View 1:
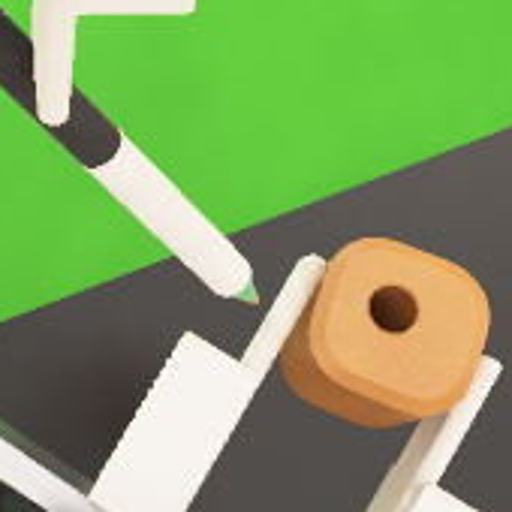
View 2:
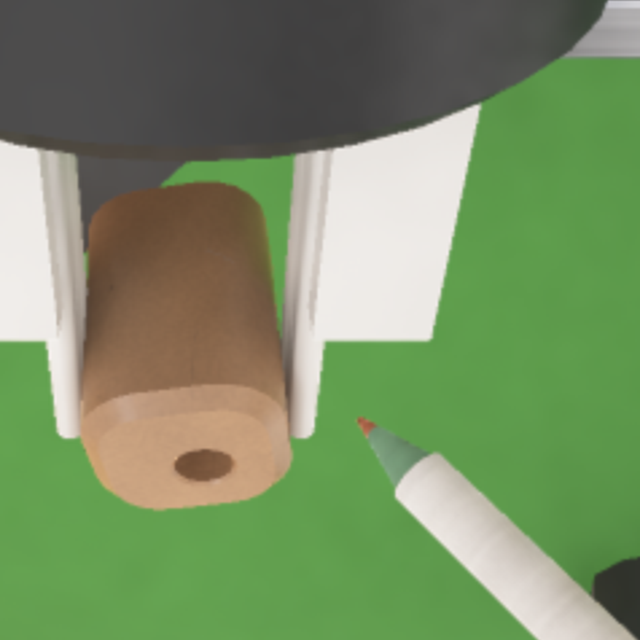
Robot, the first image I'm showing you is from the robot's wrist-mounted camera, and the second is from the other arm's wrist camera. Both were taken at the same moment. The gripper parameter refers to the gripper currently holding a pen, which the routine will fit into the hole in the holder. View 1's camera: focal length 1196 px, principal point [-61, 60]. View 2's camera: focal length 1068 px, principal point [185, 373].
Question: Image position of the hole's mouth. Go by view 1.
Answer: [393, 308]
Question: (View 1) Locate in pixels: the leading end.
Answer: [257, 302]
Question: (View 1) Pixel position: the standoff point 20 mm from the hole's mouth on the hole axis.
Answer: [423, 288]
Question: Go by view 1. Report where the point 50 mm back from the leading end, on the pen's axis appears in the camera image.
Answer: [104, 151]
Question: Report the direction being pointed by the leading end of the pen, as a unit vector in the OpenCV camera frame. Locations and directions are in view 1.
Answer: [0.59, 0.54, 0.60]
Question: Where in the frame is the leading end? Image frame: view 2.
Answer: [358, 418]
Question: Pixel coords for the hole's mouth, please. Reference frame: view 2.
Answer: [204, 468]
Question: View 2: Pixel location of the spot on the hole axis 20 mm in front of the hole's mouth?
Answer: [210, 611]
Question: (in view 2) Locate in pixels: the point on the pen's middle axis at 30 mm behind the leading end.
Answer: [546, 600]
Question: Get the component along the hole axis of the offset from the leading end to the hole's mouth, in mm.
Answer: 0.4 mm
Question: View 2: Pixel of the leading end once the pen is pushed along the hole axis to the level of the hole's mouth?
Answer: [358, 416]
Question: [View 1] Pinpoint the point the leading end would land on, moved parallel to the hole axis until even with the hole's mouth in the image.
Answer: [257, 303]
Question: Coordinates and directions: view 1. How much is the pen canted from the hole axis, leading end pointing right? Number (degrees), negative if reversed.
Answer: 28.6
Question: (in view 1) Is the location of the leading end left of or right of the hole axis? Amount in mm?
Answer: Left, 21.5 mm
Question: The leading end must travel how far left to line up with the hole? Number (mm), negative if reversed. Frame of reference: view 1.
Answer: -21.5
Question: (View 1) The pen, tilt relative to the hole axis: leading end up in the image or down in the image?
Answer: Down
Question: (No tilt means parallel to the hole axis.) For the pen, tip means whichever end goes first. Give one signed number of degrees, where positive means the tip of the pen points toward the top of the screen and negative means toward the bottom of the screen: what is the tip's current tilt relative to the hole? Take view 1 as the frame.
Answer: -17.7
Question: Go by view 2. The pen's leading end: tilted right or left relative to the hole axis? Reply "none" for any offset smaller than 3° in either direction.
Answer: Left
